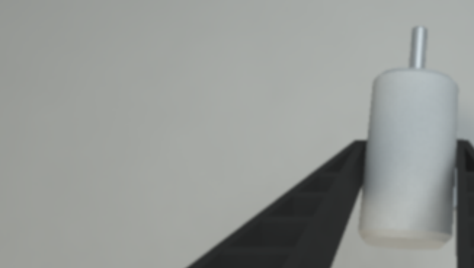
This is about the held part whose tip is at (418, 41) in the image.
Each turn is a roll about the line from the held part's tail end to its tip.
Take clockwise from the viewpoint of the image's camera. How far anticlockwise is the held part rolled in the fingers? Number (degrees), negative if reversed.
-6
